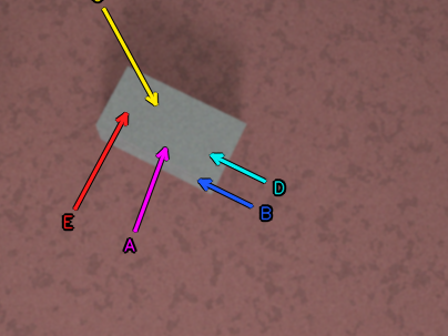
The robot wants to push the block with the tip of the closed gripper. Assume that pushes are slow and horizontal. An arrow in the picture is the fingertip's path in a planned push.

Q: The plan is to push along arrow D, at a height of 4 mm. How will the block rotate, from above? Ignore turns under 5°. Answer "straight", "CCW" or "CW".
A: straight
